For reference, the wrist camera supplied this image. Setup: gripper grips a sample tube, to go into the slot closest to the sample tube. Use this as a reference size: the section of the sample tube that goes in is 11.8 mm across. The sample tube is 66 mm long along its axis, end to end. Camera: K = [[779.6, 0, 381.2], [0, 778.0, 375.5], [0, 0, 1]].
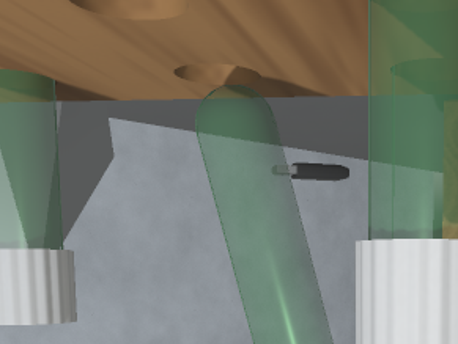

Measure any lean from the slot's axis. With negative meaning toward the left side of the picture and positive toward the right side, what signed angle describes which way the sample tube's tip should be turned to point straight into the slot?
+13.8°
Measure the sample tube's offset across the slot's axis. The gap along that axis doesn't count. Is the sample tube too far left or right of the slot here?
right
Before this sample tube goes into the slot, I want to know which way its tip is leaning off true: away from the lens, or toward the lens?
Away from the lens
